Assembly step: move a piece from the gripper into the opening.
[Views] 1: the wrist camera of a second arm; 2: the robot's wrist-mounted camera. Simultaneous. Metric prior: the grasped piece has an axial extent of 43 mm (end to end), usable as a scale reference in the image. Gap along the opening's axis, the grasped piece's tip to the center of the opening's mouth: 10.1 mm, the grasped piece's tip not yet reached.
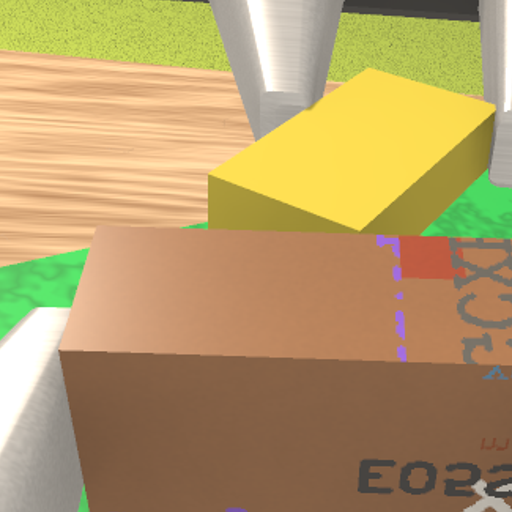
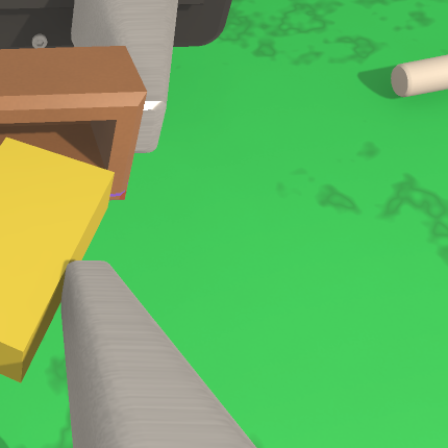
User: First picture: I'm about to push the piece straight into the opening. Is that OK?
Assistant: Not yet. Tilt the piece's rear end 31° to the left and 5° nearer to the camera, pivoting on its leading end. Move the piece 0.0020 m further from the camera. Then slide it straight in.
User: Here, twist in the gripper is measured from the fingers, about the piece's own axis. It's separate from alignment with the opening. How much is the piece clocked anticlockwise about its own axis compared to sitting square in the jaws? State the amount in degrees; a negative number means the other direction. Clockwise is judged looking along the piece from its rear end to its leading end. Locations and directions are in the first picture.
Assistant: 1
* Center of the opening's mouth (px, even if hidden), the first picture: x=273, y=301
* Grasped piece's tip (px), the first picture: x=279, y=235
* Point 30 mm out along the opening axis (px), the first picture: x=285, y=158
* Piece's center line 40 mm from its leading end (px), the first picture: x=420, y=122
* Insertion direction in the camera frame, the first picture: [-0.03, 0.62, -0.79]
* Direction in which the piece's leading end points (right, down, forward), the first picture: [-0.53, 0.42, -0.73]
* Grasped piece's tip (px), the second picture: x=57, y=172
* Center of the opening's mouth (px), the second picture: x=49, y=149
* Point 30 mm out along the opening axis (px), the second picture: x=74, y=250
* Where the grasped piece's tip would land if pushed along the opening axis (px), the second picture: x=49, y=142
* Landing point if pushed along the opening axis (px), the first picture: x=274, y=289
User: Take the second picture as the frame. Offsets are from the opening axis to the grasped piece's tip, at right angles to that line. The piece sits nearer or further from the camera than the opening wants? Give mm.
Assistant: Nearer, 1.9 mm.
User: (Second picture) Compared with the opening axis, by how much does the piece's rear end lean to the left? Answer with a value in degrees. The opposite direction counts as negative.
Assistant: 31
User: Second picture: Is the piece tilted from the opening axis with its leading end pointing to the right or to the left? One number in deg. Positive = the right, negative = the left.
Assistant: 31
